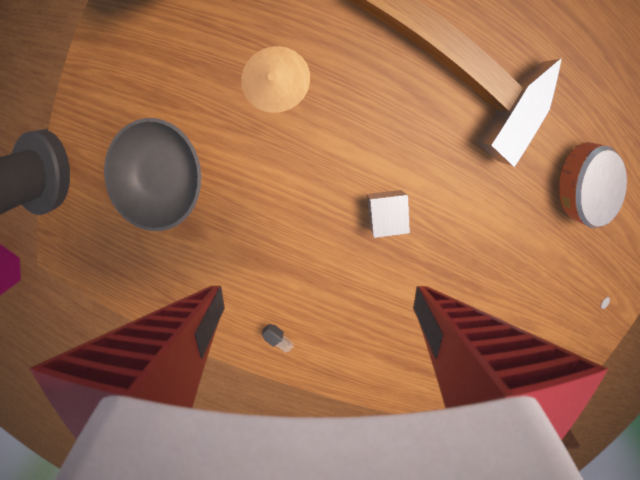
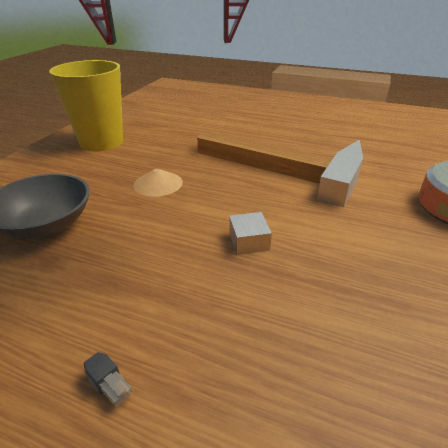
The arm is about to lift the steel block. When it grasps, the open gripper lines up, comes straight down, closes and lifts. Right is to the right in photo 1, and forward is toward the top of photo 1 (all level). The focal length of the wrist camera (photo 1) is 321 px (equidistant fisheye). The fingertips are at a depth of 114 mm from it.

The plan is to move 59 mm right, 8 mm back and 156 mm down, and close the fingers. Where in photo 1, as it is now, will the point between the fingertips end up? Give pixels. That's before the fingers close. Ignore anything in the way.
(390, 206)

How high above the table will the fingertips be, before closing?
6 mm

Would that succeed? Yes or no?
Yes

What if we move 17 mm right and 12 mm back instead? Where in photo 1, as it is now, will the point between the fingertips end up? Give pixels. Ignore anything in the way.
(363, 324)

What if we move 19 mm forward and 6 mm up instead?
(318, 259)

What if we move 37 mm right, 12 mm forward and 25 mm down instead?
(406, 242)

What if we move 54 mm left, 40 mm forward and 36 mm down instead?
(197, 175)

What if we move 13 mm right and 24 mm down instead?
(349, 269)

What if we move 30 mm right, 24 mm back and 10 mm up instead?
(397, 365)

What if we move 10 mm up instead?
(318, 314)

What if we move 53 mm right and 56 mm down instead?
(417, 241)
